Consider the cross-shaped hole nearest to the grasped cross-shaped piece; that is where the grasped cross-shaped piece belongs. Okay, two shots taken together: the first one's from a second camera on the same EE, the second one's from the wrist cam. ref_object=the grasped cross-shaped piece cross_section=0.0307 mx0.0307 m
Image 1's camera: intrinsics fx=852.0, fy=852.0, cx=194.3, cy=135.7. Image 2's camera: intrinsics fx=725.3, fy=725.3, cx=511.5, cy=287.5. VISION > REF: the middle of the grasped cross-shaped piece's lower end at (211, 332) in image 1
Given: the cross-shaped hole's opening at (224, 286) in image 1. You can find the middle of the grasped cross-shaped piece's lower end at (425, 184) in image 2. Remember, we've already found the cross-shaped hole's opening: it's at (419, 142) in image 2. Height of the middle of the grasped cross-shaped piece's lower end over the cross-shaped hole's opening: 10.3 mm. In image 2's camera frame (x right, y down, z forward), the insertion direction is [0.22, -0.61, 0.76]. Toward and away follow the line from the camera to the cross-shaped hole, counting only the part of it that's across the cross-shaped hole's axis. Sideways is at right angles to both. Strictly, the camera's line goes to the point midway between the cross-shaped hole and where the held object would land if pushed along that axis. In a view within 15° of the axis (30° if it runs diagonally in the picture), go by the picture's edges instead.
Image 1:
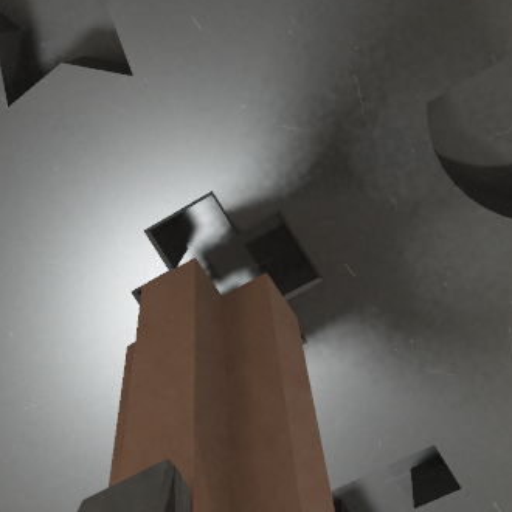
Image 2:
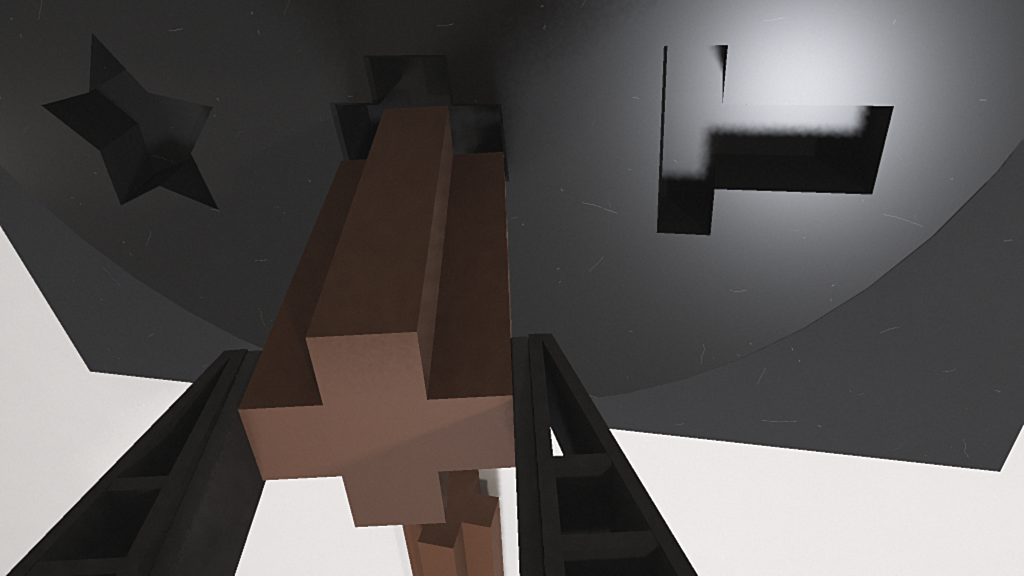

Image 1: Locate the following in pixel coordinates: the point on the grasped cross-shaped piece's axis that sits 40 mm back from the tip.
(215, 490)

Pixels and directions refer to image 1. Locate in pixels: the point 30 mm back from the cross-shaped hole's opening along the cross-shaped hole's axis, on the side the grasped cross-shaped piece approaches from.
(195, 350)

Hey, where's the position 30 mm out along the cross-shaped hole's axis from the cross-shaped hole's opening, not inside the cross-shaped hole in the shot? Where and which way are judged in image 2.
(363, 222)

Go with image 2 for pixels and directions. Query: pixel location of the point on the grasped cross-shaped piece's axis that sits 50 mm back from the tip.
(398, 346)

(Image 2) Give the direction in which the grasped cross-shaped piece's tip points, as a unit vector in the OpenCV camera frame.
[-0.02, -0.56, 0.83]

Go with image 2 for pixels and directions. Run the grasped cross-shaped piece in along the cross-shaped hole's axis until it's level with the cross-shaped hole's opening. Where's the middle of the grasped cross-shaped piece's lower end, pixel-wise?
(441, 158)

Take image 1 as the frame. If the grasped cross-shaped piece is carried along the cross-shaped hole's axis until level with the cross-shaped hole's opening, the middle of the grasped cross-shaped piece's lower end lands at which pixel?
(220, 311)

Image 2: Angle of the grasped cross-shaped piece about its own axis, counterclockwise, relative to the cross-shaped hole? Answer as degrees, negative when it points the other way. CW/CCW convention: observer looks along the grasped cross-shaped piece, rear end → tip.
-2.1

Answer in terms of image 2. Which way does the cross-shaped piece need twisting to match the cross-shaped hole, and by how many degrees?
Counterclockwise, 2.1°

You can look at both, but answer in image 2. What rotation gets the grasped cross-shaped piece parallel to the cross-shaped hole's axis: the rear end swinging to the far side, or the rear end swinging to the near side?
far side

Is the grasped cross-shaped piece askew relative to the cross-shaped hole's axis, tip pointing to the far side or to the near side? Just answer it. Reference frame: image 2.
far side

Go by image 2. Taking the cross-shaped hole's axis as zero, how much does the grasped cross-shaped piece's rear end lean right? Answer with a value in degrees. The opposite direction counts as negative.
9.2

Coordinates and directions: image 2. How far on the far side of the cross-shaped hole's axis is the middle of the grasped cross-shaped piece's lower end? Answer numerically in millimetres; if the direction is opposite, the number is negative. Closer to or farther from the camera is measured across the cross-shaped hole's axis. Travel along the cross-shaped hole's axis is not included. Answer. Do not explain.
0
